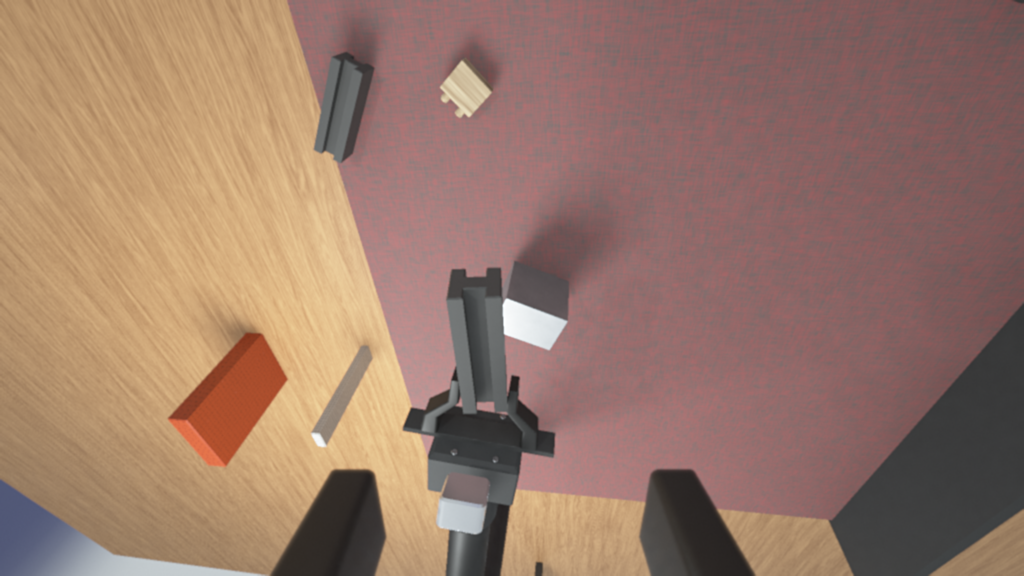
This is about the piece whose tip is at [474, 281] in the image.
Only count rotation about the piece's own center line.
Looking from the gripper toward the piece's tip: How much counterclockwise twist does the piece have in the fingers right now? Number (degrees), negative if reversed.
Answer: -9
